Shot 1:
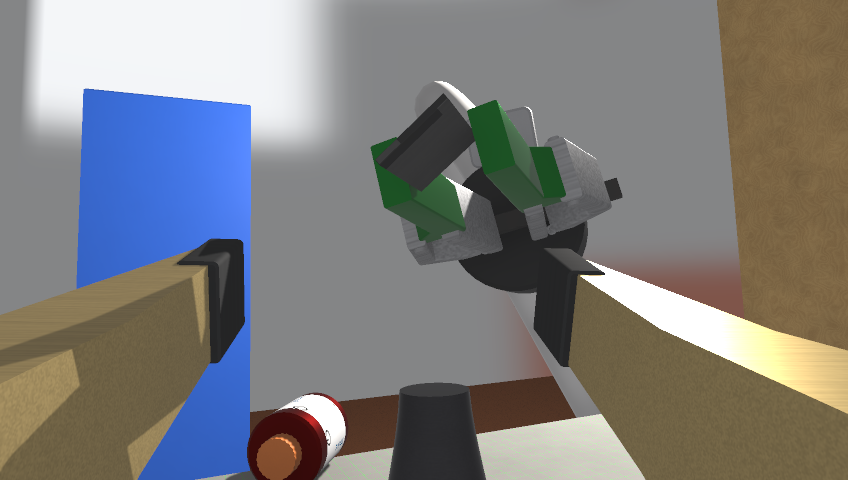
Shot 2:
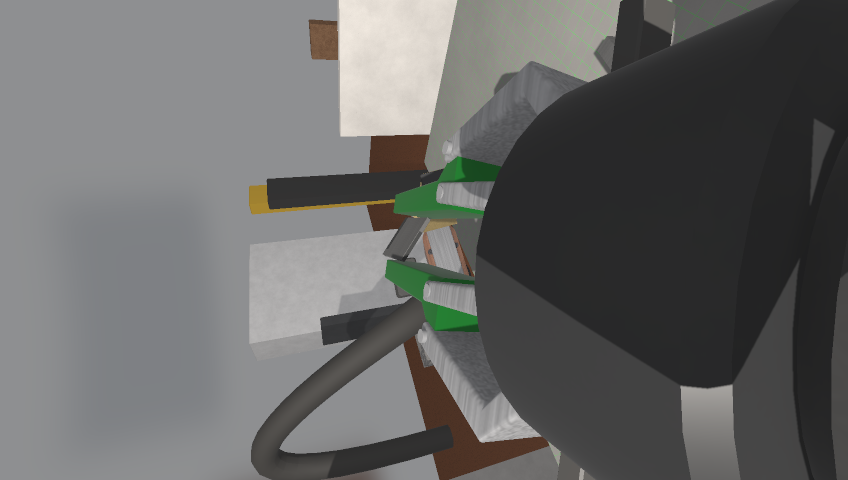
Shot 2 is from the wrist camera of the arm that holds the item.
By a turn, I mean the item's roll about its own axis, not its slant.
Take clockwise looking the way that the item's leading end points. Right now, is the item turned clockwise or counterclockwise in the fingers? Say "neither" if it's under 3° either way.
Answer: clockwise
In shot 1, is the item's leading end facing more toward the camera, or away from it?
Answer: toward
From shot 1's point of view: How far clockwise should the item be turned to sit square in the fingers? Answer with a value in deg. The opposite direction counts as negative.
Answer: 26
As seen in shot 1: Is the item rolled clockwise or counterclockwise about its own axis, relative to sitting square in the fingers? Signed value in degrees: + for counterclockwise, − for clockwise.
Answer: 26
